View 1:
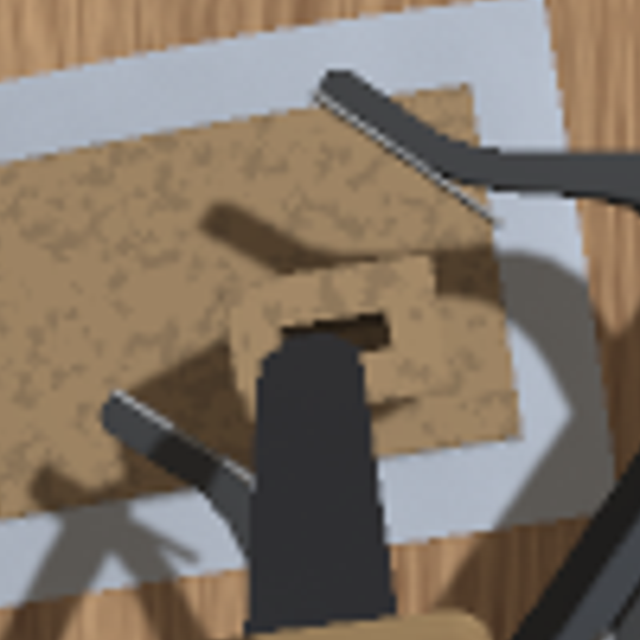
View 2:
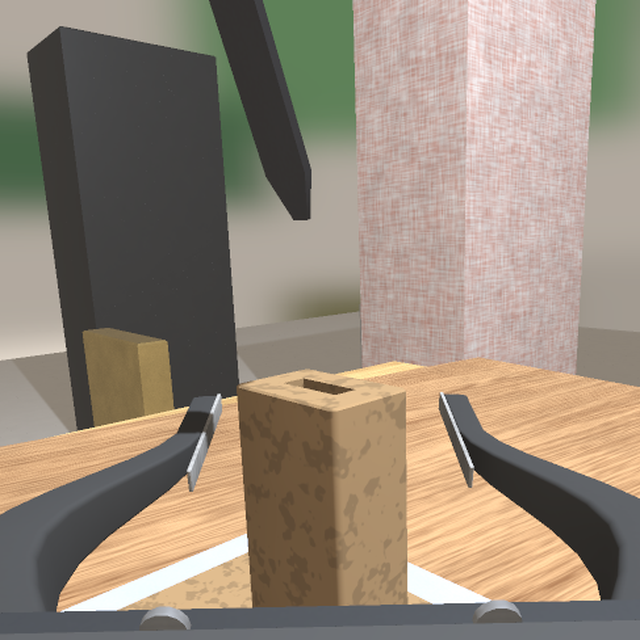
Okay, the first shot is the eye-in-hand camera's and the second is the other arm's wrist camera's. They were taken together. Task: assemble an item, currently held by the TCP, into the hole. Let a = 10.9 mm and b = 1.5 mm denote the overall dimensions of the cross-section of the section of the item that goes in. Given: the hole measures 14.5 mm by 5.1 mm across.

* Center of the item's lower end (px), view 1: (309, 337)
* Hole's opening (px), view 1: (334, 337)
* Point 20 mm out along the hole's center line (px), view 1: (327, 332)
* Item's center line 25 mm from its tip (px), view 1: (312, 415)
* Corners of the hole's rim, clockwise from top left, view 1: (277, 327), (387, 310), (392, 348), (283, 365)
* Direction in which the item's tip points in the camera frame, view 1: [-0.10, -0.48, 0.87]
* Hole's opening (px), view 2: (318, 386)
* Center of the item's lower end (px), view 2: (301, 219)
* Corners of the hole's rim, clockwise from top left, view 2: (283, 383), (303, 378), (355, 389), (335, 395)
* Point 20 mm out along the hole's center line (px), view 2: (313, 276)
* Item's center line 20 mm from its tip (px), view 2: (264, 98)
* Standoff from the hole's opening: 2.99 cm
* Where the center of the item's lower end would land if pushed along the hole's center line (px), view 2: (309, 385)
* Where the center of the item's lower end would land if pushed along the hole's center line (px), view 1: (323, 345)

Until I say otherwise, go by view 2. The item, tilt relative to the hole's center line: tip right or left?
Right

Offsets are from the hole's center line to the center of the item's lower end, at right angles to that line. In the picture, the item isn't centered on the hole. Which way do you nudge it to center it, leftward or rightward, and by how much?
Rightward, 1.6 mm

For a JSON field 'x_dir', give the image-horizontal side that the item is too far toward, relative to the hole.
left

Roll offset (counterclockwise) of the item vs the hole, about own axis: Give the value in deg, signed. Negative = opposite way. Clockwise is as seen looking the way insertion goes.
-2.2

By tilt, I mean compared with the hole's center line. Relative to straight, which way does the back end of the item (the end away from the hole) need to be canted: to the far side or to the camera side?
Far side

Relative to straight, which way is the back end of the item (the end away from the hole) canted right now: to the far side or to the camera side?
Camera side
